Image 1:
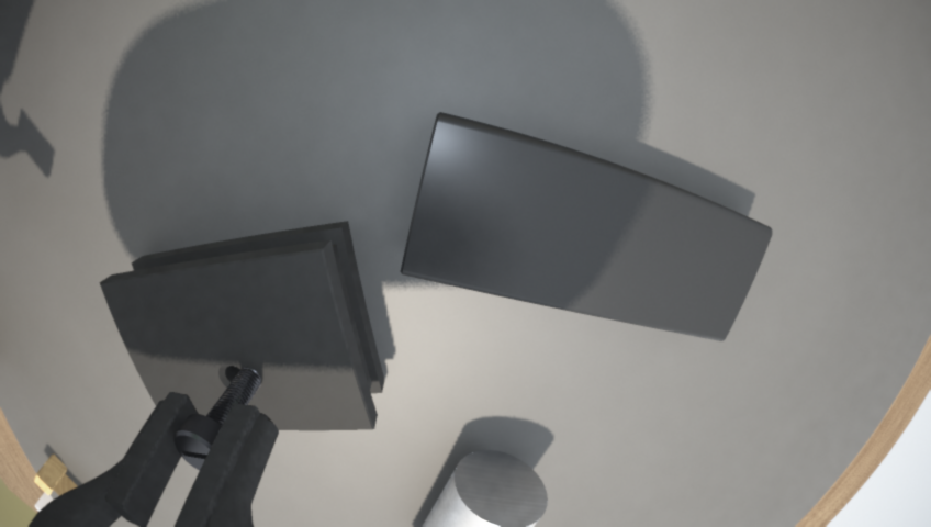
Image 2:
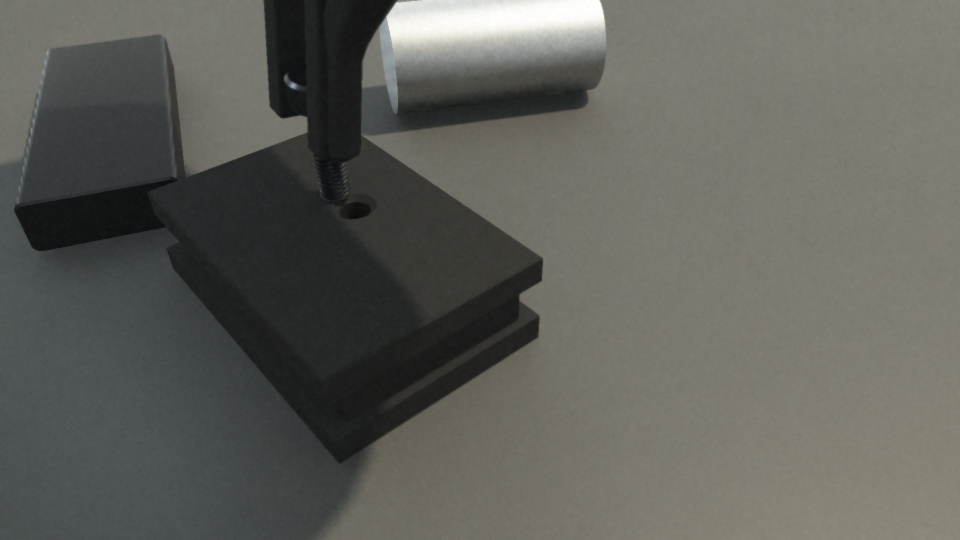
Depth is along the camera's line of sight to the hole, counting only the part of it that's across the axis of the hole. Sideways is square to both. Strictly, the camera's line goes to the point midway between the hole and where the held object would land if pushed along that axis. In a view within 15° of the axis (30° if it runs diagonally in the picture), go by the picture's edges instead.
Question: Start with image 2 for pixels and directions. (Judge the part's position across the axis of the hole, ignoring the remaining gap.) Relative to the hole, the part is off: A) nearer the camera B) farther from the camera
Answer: B

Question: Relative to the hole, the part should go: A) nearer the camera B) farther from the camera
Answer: A

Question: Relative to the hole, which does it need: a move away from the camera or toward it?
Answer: toward

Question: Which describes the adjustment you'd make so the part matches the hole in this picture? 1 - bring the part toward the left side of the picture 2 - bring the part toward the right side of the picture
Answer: 2
